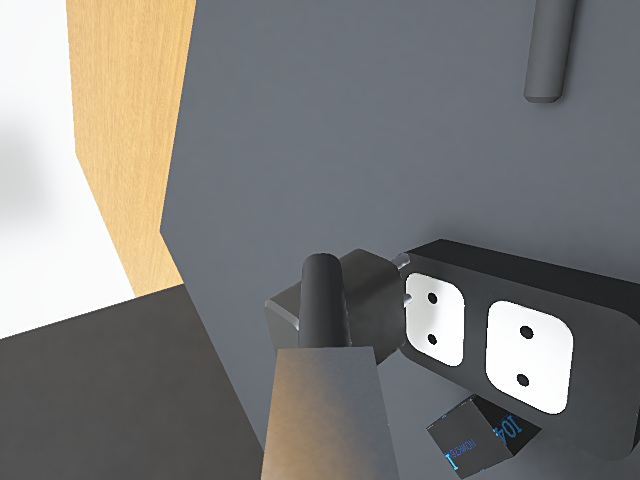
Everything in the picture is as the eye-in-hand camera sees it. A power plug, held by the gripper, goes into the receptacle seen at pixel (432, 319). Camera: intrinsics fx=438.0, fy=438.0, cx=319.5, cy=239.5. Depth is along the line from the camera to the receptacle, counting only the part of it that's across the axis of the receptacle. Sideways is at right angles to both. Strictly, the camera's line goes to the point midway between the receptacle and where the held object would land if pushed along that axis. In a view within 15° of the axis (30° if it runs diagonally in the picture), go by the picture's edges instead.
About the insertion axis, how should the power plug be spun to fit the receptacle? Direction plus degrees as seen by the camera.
CCW 5°

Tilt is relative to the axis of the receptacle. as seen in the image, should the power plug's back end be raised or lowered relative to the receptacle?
it should be raised.

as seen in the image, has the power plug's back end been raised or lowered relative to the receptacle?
it's been lowered.

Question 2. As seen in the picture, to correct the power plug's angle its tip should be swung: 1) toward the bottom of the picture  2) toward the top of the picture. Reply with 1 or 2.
1

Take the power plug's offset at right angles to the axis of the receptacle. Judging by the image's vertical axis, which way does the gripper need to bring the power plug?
Down

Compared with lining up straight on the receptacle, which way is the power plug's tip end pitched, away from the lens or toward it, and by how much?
Toward the lens, 6°

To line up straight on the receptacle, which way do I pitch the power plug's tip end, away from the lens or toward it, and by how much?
Away from the lens, 6°
